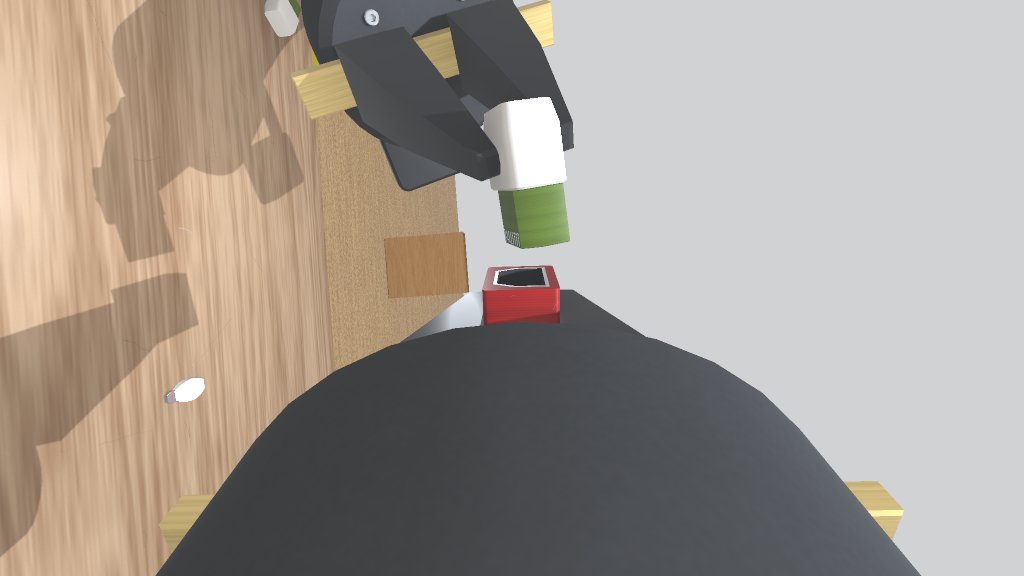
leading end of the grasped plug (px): (534, 241)
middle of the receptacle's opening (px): (520, 276)
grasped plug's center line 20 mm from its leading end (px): (524, 168)
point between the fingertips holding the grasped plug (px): (529, 153)
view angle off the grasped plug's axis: 80.7°
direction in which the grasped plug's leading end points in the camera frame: [0.15, 0.96, 0.25]
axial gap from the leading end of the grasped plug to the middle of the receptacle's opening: 10 mm
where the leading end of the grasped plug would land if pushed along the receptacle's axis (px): (535, 276)
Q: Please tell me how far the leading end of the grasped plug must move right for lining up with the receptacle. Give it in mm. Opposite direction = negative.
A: -4
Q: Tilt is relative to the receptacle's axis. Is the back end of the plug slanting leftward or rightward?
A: It slants leftward.
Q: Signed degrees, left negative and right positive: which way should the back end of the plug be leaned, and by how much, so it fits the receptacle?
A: +7.0°
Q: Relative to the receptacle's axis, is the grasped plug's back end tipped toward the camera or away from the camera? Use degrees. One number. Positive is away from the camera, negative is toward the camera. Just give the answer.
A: 0.0
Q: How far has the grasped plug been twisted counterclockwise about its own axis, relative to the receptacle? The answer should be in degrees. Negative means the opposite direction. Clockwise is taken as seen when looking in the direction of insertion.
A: 17.4
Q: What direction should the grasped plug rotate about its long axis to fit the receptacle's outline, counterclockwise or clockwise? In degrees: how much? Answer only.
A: 17.4° clockwise
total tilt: 7.0°
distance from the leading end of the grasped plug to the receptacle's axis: 4 mm
